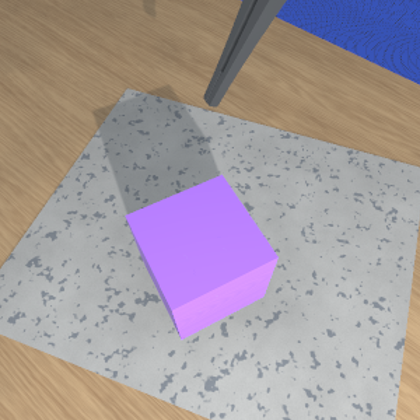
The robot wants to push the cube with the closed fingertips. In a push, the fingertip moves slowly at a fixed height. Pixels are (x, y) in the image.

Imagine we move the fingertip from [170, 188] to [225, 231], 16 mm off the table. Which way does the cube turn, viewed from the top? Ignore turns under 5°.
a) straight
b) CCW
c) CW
c
